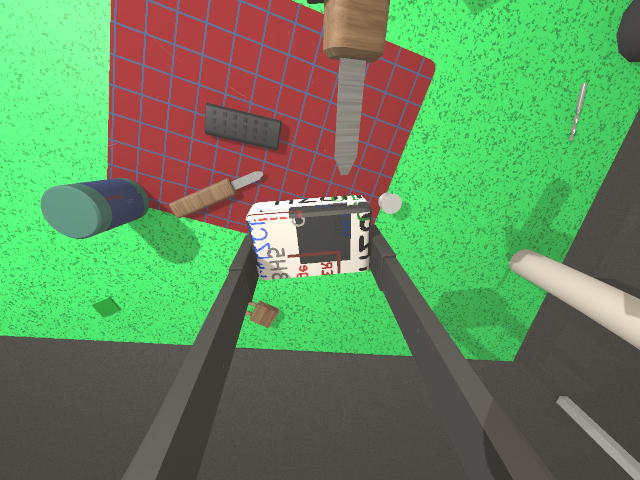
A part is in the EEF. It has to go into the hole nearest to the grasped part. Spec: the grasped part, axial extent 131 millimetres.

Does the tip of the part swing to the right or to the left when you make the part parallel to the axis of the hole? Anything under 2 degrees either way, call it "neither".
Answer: Right
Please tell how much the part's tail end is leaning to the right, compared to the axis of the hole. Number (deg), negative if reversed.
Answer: 5
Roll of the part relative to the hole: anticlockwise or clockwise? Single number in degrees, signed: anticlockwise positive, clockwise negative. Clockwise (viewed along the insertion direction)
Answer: 24
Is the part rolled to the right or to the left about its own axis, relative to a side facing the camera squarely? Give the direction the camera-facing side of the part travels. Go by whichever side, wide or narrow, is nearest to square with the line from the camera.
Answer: Right
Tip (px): (344,174)
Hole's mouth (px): (344,203)
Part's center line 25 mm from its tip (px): (349,114)
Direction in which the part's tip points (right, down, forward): [-0.02, 0.87, 0.49]
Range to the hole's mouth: 11.9 cm
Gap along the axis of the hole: 14 mm
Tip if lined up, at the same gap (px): (344,175)
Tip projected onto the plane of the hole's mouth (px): (344,203)
